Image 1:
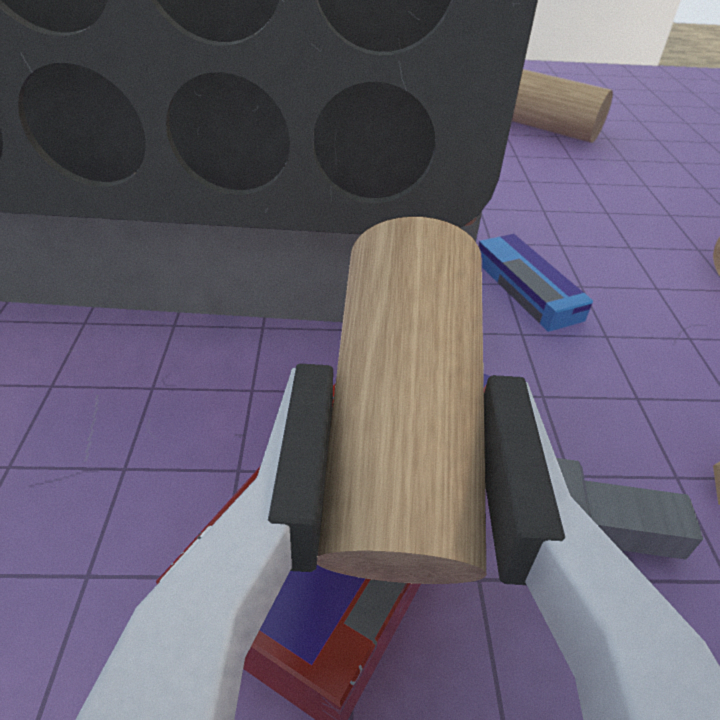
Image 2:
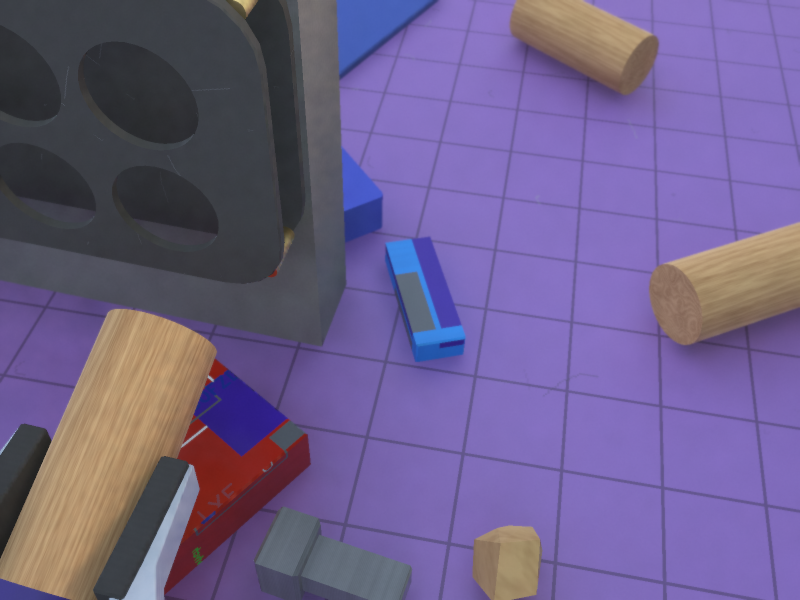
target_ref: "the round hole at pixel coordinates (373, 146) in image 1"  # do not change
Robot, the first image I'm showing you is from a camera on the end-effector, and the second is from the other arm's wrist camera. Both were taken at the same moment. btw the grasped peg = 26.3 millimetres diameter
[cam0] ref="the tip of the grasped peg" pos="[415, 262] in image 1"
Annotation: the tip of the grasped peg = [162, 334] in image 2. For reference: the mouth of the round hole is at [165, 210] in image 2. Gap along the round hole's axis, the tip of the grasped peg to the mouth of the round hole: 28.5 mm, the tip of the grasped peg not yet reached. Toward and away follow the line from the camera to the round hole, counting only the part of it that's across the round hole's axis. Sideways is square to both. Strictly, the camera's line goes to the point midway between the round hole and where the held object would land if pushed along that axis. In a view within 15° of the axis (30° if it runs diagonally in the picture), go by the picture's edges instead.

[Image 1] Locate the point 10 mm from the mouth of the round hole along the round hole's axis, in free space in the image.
[372, 165]
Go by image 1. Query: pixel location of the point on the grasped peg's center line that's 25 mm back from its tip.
[409, 371]
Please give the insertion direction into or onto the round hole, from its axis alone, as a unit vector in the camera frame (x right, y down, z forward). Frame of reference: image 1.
[0.04, -0.68, 0.74]
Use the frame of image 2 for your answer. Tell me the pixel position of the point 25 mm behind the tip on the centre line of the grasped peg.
[121, 435]
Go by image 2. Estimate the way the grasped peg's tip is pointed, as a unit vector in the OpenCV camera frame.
[0.26, -0.89, 0.38]
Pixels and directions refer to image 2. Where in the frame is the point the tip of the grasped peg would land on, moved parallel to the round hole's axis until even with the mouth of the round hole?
[209, 250]
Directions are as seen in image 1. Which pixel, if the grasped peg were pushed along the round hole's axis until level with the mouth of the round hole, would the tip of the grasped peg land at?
[411, 196]
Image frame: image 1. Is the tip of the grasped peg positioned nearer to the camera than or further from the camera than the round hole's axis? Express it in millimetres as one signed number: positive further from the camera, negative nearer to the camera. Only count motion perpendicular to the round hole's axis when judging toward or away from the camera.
12.2
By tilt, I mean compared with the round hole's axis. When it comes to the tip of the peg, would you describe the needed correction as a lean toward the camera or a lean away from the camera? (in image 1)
Away
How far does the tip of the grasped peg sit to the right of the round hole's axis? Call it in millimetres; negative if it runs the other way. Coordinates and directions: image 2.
14.2
